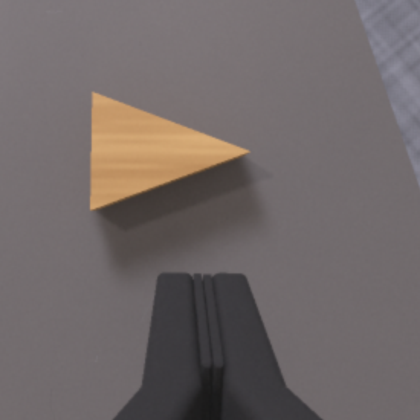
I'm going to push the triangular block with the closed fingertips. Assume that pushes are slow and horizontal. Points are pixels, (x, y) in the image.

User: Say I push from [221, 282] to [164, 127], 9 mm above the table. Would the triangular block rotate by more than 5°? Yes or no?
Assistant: Yes
